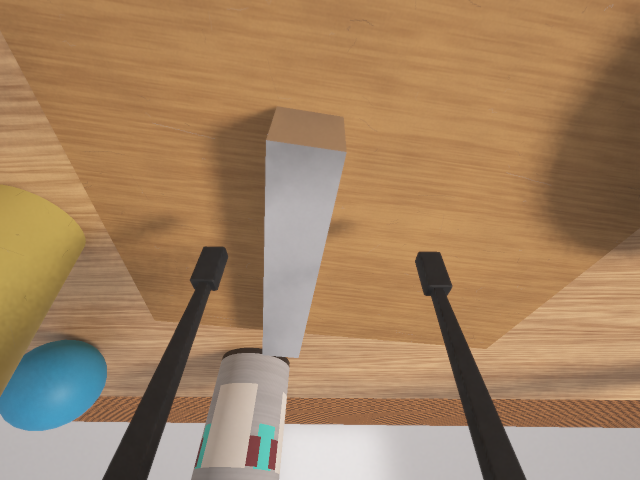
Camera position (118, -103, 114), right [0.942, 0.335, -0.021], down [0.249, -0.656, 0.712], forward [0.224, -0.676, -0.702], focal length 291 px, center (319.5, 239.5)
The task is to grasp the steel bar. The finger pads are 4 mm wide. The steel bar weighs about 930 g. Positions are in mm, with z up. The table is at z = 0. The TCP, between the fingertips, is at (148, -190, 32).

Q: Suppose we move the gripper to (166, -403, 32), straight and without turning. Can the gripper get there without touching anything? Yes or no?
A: No

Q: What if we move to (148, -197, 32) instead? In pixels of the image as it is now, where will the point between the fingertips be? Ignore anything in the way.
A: (316, 263)

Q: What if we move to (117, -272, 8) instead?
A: (234, 293)
